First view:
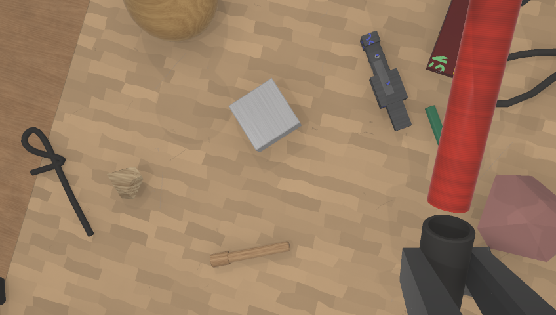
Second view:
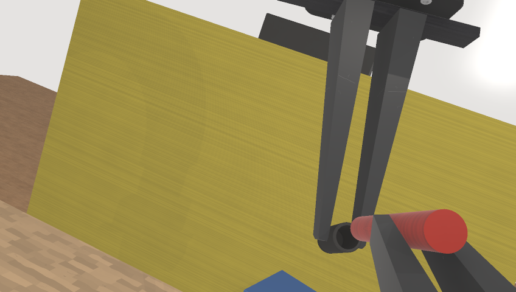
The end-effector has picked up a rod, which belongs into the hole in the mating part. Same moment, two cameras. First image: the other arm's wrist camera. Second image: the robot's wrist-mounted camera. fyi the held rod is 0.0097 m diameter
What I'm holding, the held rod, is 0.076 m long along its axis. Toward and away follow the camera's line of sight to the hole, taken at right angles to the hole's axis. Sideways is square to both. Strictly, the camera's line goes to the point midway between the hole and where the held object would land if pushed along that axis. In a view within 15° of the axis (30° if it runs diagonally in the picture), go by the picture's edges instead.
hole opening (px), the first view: (448, 227)
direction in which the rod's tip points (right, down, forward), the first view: [-0.09, 0.94, 0.32]
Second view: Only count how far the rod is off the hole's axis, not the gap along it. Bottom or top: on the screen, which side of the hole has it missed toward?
top
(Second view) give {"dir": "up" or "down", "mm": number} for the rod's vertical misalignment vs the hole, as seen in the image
{"dir": "up", "mm": 2.2}
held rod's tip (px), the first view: (448, 203)
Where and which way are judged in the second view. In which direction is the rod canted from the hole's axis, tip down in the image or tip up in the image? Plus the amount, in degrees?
3° up
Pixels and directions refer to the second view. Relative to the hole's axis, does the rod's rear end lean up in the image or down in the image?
down
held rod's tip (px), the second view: (362, 228)
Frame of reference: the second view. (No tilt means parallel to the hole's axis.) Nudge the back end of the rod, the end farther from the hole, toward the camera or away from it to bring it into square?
Away from it
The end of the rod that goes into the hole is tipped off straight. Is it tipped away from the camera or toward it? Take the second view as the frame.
away
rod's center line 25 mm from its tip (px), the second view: (380, 229)
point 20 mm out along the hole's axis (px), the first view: (461, 154)
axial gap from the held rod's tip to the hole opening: 8.8 mm
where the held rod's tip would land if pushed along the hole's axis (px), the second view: (354, 230)
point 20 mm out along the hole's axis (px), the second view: (365, 234)
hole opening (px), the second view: (347, 237)
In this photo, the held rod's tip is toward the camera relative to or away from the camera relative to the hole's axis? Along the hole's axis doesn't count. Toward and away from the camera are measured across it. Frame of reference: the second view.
away
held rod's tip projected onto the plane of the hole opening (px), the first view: (442, 235)
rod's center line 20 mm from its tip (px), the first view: (467, 121)
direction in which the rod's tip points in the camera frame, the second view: [0.00, 0.19, 0.98]
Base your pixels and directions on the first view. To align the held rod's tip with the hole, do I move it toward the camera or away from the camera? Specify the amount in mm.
4.2 mm away
